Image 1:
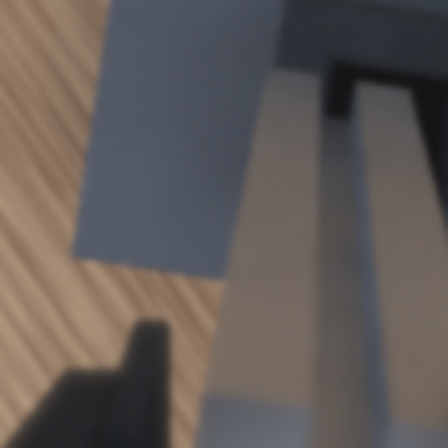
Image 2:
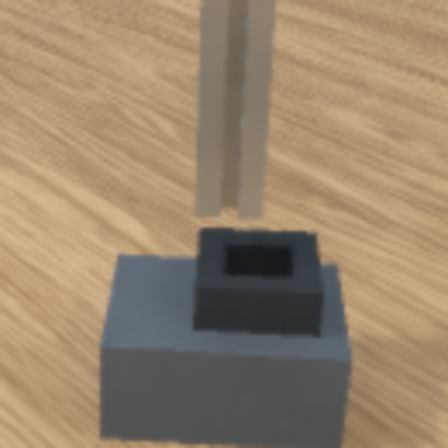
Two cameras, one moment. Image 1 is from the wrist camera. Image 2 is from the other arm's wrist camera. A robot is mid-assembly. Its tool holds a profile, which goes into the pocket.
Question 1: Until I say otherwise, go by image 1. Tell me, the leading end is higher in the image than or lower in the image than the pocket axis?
Higher
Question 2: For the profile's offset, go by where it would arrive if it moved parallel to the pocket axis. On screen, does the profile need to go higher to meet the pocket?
No
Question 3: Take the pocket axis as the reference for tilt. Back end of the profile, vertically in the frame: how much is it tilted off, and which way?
3°, down
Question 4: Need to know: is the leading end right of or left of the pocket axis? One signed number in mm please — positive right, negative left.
-7.5
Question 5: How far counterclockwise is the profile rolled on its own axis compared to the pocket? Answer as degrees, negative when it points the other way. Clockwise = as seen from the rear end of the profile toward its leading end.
0
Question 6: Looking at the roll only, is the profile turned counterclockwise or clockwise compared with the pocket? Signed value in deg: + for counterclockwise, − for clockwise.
0
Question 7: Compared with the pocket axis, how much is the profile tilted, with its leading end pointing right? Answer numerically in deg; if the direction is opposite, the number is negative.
1
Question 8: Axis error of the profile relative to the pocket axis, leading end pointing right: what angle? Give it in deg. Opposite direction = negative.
1
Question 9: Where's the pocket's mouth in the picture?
[390, 139]
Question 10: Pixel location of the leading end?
[326, 147]
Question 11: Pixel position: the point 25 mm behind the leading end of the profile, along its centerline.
[326, 202]
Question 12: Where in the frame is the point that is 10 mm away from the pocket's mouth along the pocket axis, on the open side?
[395, 152]
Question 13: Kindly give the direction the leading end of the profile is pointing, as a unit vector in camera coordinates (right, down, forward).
[0.00, -0.19, 0.98]
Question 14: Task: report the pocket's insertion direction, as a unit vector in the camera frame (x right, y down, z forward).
[-0.02, -0.13, 0.99]
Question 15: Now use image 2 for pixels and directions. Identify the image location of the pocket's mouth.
[258, 257]
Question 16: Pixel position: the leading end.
[228, 201]
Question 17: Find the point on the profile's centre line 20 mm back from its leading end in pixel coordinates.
[232, 122]
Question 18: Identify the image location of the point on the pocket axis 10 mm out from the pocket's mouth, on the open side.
[261, 219]
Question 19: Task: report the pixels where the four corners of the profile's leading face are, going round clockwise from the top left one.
[197, 184], [261, 186], [262, 219], [194, 216]
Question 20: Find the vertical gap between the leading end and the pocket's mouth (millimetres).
14.3
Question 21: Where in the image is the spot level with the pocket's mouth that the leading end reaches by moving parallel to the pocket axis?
[225, 255]
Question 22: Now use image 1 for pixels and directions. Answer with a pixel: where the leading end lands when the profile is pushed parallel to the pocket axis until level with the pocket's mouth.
[324, 129]
